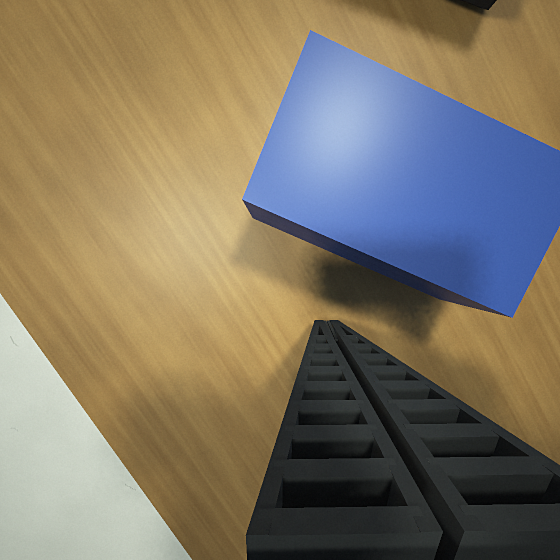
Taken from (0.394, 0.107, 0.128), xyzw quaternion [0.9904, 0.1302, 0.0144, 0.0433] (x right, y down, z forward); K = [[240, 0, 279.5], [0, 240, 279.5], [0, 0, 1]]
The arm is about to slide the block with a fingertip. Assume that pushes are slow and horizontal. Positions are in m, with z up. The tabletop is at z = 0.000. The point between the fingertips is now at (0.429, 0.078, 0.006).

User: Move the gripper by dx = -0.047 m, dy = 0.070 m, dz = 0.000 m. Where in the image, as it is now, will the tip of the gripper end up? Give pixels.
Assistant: (274, 170)

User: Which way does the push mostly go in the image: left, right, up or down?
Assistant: up

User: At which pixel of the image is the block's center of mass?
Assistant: (390, 196)

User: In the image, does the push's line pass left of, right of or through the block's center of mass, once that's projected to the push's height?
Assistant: Left of it

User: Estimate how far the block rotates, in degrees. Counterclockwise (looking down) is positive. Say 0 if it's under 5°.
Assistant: -27

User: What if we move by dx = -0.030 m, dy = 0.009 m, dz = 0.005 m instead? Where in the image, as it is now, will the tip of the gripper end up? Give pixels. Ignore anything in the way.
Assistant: (273, 300)

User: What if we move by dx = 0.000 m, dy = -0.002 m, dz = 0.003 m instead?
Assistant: (325, 335)

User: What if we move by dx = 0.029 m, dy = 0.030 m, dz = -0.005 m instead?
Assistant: (389, 287)

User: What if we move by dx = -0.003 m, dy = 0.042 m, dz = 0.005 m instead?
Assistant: (344, 249)
